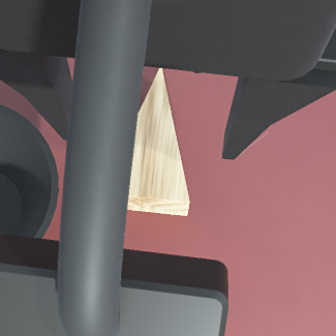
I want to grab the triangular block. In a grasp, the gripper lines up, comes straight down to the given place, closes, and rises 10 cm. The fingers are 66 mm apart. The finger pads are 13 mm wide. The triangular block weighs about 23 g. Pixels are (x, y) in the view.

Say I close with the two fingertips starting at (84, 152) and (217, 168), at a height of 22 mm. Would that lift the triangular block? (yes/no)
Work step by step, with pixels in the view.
Way in: clear.
The fingers overlap it by 3 mm from their tips.
Width at the pads: 34 mm
Once gripped, the pads press on it about 15° from head-on.
Weight: about 23 g
Center of mass: (151, 160), 4 mm horizontally from the middle of where it's gripped
The pads can hold that.
Answer: yes
